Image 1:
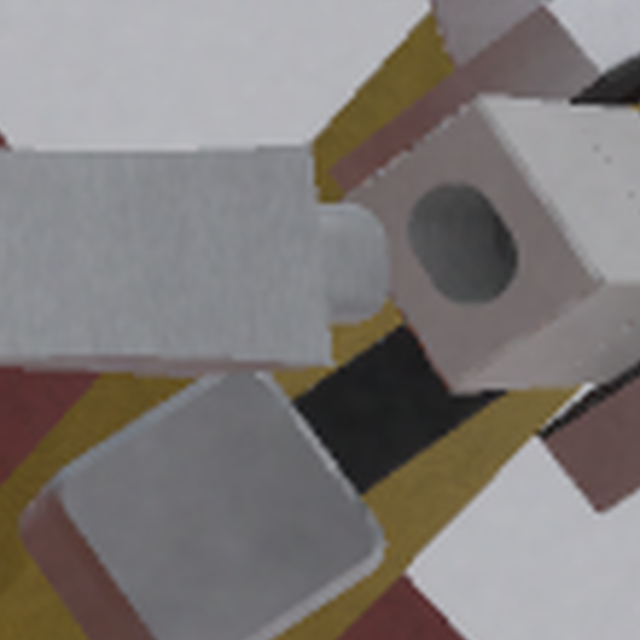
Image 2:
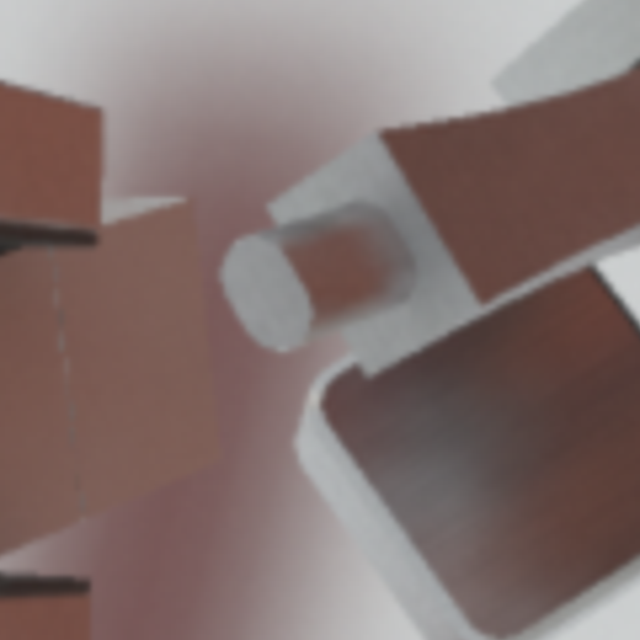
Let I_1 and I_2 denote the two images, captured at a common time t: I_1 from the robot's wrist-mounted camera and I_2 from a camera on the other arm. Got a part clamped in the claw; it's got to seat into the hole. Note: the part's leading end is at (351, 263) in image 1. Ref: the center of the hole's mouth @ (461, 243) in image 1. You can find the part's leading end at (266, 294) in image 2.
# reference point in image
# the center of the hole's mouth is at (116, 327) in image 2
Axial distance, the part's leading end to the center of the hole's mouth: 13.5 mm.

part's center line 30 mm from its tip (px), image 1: (70, 261)
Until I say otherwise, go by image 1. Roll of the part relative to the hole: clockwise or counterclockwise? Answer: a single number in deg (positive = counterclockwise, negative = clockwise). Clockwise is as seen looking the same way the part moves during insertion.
-28.6
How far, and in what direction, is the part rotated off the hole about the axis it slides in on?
28.6 degrees clockwise
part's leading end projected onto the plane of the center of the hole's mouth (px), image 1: (456, 264)
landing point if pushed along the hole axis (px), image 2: (133, 342)
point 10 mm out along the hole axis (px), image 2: (216, 291)
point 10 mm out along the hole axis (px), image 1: (384, 242)
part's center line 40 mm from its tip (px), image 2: (580, 179)
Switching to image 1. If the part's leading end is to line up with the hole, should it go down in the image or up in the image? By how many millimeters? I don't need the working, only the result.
up, 1.2 mm
